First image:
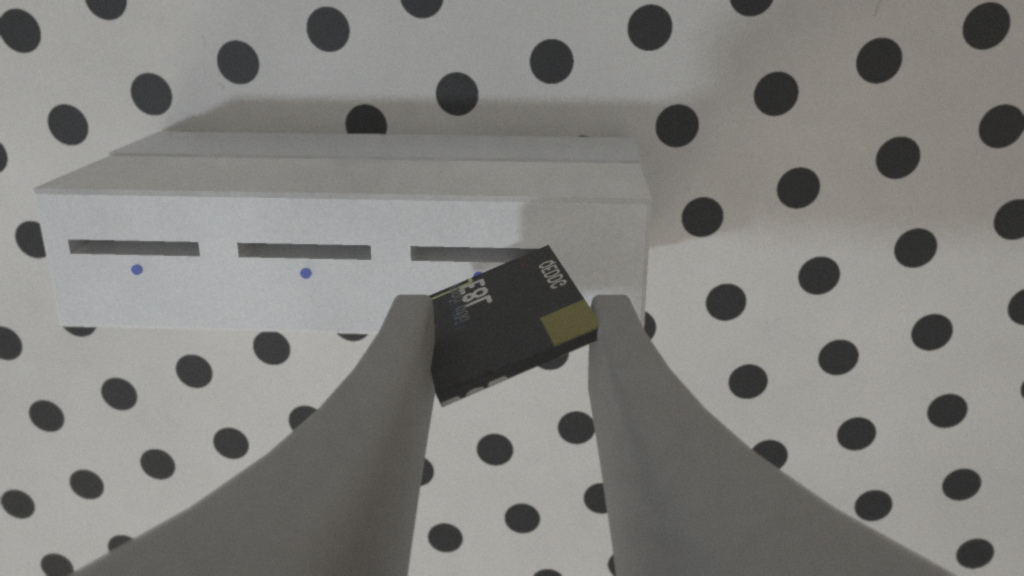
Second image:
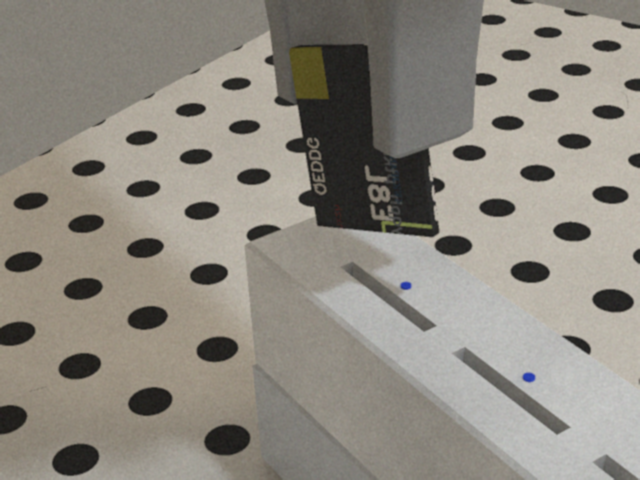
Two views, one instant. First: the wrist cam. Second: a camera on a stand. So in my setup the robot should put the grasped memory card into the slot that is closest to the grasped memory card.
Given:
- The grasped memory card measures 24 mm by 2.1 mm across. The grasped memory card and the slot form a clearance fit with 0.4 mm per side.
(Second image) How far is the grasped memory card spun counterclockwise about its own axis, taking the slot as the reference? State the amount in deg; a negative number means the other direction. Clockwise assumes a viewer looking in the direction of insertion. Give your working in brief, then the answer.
Across its leading end, its midline runs from (320, 224) to (436, 235)
Matched to the slot, that would run from (338, 216) to (418, 244)
So it's rolled about 21° counterclockwise
=> 21
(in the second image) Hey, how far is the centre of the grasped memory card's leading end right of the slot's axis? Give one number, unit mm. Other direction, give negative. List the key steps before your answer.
Leading end at (376, 230), slot at (386, 295)
Gap along the axis ≈ 12.4 mm
Pushed straight in, it lands at (378, 289)
Its miss has a component of 8.2 px left
Scale that way ≈ 5.72 px/mm
Offset = 8.2 / 5.72 = 1.4 mm
=> -1.4
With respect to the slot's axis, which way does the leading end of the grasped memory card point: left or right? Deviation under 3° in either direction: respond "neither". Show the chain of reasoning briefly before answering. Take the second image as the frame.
Leading end at (376, 230)
30 mm back along its center line: (351, 57)
If it were straight, that would be at (372, 68)
The difference has a component of 20.8 px left
At about 6.25 px/mm, that's 20.8 / 6.25 = 3.3 mm
Its back end leans asin(3.3 / 30) = 6° that way, so its leading end points right
=> right
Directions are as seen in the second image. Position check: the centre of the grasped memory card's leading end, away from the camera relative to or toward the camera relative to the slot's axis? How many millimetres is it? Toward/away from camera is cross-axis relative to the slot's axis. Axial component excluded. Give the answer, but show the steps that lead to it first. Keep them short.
The second image: leading end at (376, 230), slot at (386, 295)
The first image: leading end at (484, 277), slot at (478, 254)
Let g be the gap along the axis, d the offset away from the second image's camera, and s the offset to the right in the second image
s ≈ -1.4 mm
In the second image it looks 11.1 mm out along the axis: 0.82 g + 0.58 d = 11.1
In the first image it looks 2.1 mm across the axis (right is positive): 0.95 d - 0.32 s = 2.1
Solving: g = 12.3 mm, d = 1.7 mm
=> away, 1.7 mm
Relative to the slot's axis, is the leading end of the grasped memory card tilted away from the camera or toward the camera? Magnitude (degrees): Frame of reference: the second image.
toward, 13°
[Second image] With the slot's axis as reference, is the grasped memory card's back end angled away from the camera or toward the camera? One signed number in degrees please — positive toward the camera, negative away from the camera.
-13
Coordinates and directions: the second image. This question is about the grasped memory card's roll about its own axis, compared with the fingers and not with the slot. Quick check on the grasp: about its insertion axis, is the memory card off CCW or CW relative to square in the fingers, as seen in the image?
CCW
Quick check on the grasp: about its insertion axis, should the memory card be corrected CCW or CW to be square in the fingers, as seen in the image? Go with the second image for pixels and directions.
CW
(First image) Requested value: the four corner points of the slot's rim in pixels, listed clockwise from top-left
(410, 246), (546, 248), (546, 263), (410, 260)
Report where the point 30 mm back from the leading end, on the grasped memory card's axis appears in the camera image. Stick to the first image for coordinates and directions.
(518, 359)
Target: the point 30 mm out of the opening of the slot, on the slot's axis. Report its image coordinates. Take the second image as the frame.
(383, 143)
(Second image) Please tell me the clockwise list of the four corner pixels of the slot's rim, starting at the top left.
(339, 266), (352, 261), (437, 325), (424, 332)
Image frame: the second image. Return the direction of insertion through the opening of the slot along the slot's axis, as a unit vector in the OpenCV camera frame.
[0.05, 0.85, 0.53]
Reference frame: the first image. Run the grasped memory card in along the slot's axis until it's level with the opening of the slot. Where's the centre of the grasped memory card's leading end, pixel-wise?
(490, 254)
